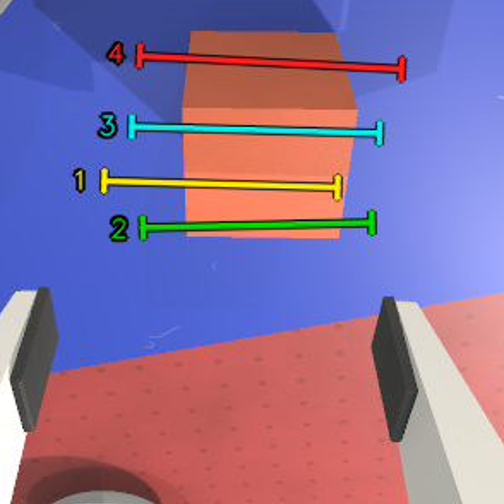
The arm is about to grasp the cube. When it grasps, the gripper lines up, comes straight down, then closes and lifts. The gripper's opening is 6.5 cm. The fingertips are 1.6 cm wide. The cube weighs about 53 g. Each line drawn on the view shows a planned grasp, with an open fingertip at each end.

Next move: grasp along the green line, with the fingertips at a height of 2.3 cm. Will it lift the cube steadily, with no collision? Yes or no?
No
